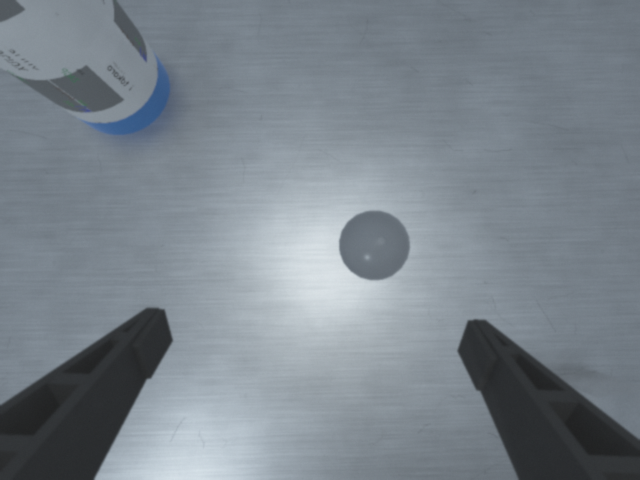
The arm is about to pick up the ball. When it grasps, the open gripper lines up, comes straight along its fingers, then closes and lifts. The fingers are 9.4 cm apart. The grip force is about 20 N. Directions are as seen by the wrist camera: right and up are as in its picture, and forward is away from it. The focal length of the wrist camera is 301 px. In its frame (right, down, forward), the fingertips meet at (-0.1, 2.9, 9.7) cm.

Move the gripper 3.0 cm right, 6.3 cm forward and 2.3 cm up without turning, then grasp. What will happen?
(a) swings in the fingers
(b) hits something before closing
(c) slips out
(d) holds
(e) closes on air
d

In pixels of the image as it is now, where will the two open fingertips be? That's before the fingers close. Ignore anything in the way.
(286, 247) and (463, 254)

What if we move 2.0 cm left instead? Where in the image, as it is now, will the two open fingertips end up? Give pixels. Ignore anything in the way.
(107, 324) and (399, 335)

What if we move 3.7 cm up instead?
(169, 210) and (460, 221)

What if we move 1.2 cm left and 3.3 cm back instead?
(38, 367) and (478, 383)

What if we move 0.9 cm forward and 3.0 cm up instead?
(182, 230) and (449, 240)

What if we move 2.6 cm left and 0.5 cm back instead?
(78, 328) and (385, 340)

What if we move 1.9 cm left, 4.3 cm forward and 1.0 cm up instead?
(175, 276) and (377, 284)
